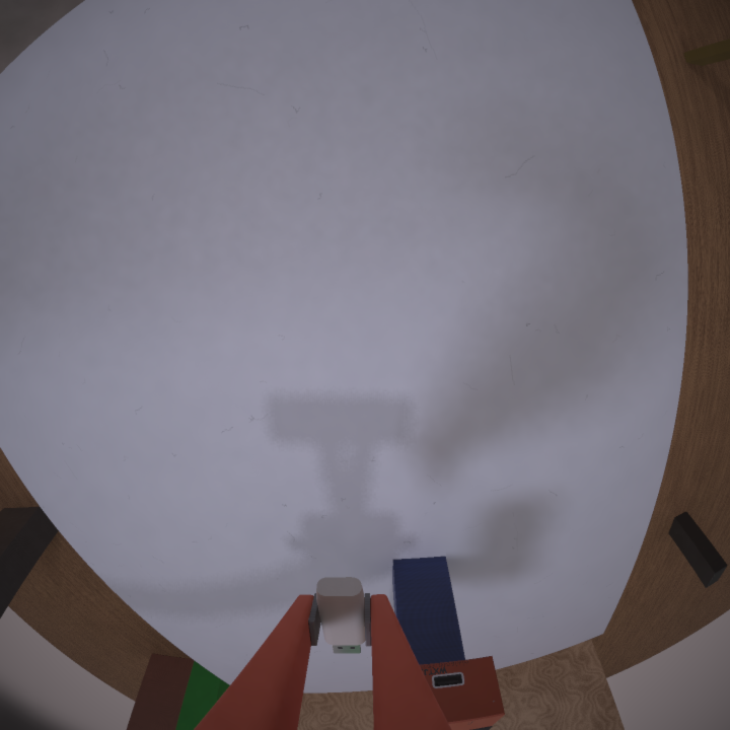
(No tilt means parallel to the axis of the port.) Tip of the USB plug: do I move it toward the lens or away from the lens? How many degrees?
Away from the lens, 5.2°
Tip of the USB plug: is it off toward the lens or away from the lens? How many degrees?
Toward the lens, 5.2°
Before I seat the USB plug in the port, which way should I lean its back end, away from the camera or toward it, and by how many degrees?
Toward the camera, by 5.2 degrees.
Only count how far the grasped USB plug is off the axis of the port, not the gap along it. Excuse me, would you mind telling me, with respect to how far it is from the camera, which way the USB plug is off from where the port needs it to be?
Too far from the camera
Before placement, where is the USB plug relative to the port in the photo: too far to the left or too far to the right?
It's too far to the left.
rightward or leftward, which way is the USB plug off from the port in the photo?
leftward
